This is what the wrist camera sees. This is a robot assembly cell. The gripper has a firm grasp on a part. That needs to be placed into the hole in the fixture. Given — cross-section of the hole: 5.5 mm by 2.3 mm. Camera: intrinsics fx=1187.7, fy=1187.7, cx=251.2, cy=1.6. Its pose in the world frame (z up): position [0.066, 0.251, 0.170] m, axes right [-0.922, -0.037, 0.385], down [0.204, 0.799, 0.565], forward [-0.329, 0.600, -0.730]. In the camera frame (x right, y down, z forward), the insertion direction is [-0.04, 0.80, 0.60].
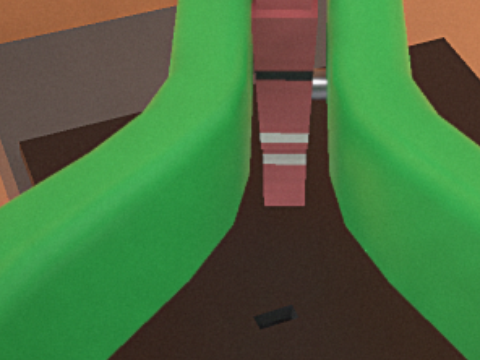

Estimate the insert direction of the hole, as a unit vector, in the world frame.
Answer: [0.00, 1.00, 0.00]
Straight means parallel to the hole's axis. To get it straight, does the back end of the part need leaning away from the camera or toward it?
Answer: Away from the camera
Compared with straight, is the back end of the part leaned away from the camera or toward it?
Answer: Toward the camera
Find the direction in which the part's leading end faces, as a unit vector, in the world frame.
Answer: [-0.06, 1.00, -0.01]
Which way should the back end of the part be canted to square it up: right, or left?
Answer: It should be canted right.
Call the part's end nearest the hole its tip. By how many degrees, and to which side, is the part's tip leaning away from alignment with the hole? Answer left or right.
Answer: 3 degrees, right
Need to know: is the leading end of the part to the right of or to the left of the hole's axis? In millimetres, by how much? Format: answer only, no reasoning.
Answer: left, 0.1 mm
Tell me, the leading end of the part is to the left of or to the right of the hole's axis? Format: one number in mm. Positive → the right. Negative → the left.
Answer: -0.1
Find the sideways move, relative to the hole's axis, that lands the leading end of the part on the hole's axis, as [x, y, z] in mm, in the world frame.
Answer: [0.4, 0.0, 1.0]
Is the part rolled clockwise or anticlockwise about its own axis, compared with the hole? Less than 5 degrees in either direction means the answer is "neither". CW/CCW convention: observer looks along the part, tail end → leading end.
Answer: clockwise
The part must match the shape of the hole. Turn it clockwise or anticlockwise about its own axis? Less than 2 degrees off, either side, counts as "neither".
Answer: anticlockwise
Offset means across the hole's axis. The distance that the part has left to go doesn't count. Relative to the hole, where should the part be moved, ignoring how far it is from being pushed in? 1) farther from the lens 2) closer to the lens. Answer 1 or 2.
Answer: 2
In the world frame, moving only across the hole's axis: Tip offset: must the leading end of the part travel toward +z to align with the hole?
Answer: yes
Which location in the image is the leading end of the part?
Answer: x=284, y=201
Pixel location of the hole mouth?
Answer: x=276, y=317
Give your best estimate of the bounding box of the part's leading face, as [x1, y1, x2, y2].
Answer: [264, 195, 304, 206]
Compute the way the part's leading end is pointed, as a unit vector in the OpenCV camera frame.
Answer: [0.02, 0.78, 0.62]
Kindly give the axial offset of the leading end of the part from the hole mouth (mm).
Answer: 20.5 mm
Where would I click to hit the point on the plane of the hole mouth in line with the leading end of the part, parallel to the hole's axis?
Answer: x=276, y=310
